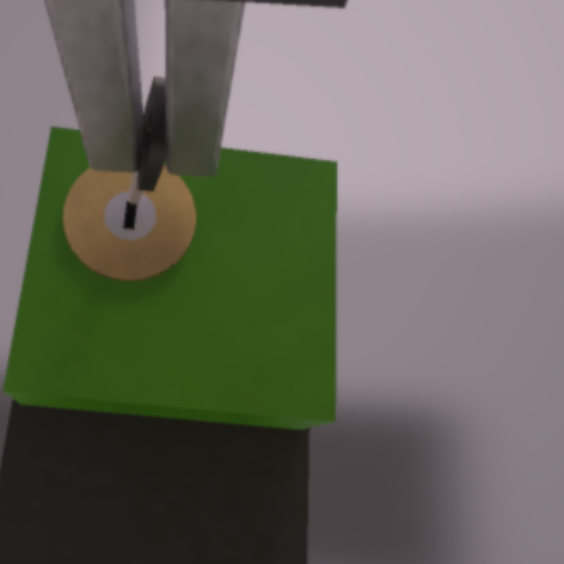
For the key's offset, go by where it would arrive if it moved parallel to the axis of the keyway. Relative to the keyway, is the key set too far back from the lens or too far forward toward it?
Too far back from the lens, 3.0 mm.
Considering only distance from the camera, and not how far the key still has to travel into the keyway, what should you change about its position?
Move it closer to the camera
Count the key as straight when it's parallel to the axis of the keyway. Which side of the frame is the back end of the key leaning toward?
Right
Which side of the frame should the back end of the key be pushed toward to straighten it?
Left
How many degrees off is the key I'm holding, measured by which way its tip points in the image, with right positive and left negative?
-6.0°
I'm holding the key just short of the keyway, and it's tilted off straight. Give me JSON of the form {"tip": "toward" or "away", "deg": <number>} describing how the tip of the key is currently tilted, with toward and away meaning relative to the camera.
{"tip": "toward", "deg": 2.1}
